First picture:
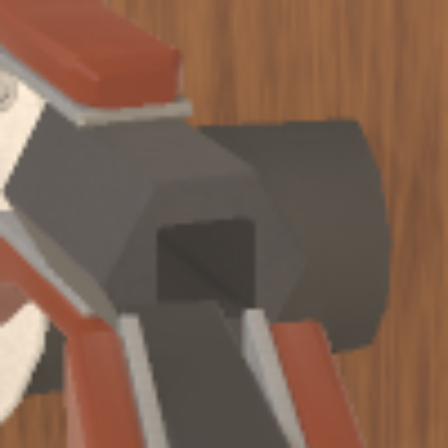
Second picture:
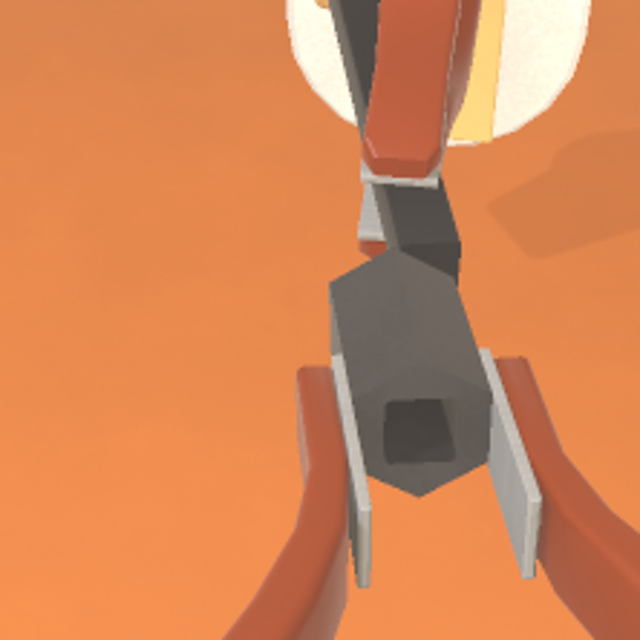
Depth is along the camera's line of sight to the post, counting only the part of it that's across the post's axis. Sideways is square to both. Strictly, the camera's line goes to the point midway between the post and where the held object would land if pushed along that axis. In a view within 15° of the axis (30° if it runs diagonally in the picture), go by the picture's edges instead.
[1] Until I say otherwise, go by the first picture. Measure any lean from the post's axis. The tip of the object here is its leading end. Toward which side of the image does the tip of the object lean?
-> Right

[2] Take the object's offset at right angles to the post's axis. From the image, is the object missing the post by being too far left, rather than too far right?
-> No

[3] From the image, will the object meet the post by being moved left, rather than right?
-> Yes

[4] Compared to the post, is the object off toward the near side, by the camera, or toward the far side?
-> Toward the near side, 3 mm.

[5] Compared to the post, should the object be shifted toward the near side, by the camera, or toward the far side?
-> Toward the far side, 3 mm.

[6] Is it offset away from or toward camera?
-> Toward

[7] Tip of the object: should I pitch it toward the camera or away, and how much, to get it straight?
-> Toward, 7°
